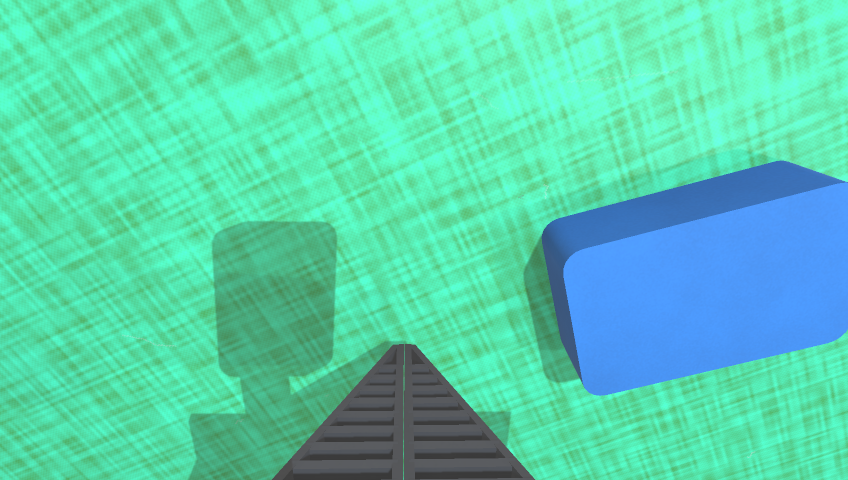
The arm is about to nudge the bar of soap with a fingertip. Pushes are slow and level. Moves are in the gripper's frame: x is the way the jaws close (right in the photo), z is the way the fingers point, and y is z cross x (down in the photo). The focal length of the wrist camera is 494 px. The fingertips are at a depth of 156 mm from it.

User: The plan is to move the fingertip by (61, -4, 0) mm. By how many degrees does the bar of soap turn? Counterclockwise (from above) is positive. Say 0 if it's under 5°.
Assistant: 8

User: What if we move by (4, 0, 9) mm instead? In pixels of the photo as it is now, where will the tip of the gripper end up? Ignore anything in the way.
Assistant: (416, 337)

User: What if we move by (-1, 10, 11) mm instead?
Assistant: (402, 358)

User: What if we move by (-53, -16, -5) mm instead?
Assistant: (220, 318)

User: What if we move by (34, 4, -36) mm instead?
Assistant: (536, 451)
